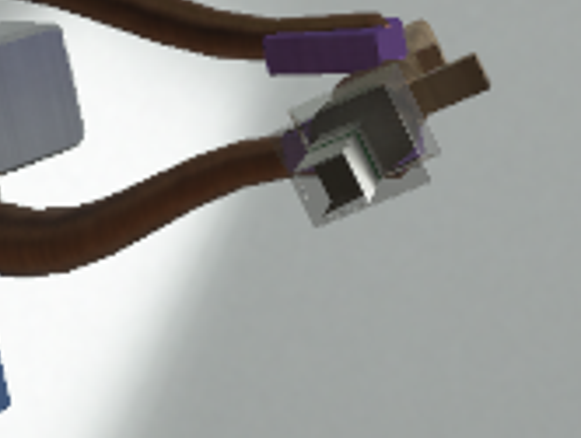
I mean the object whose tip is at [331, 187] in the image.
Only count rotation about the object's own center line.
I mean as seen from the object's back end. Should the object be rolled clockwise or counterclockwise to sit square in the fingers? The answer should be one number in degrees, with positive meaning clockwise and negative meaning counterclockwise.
-16
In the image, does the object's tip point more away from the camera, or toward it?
toward
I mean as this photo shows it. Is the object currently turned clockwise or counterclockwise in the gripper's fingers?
counterclockwise
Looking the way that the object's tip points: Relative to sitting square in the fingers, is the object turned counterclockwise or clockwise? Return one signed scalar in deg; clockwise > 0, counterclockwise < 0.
16
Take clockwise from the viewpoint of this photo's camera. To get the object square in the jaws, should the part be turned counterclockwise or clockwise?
clockwise
